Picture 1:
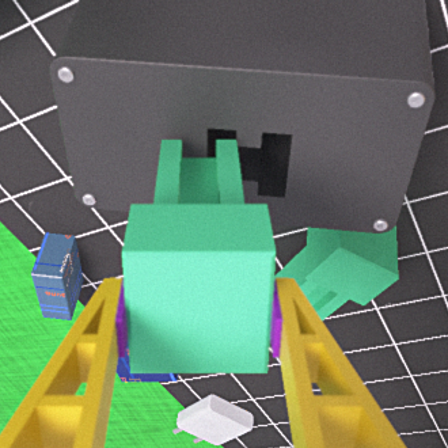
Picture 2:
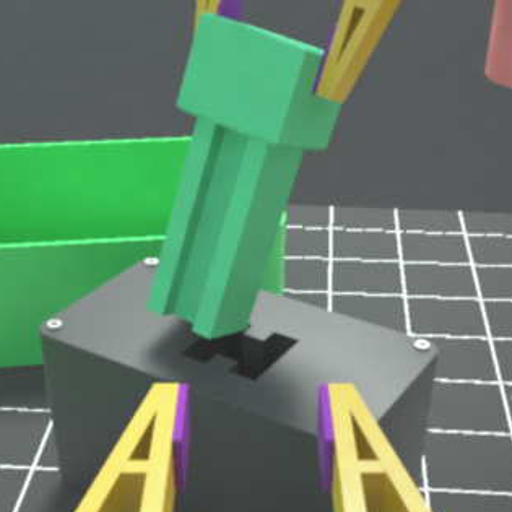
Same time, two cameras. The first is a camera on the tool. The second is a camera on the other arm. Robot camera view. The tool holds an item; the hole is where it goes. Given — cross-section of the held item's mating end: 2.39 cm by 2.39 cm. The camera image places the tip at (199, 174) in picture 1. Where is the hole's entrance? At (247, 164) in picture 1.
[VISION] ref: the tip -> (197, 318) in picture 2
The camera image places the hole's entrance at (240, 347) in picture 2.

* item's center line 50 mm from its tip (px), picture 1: (199, 245)
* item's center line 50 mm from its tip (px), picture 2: (243, 161)
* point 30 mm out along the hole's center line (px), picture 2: (240, 259)
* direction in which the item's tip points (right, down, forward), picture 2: [-0.30, 0.87, 0.38]
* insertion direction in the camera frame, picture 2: [-0.01, 0.80, 0.61]
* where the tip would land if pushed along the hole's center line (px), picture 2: (197, 334)
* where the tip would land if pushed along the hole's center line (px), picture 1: (201, 163)

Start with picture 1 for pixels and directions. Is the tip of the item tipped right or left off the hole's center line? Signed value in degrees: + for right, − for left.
-5

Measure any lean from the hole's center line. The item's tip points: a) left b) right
a

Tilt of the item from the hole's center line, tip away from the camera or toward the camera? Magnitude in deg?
away, 21°

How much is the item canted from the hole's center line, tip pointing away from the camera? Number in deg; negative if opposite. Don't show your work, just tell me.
21

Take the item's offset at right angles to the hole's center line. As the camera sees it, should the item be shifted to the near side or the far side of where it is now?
the near side

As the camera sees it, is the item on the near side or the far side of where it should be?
the far side

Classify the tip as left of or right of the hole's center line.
left

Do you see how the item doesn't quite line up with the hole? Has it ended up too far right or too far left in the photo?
It's ended up too far left.

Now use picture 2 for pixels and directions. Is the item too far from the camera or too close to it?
Too far from the camera, by 7.7 mm.
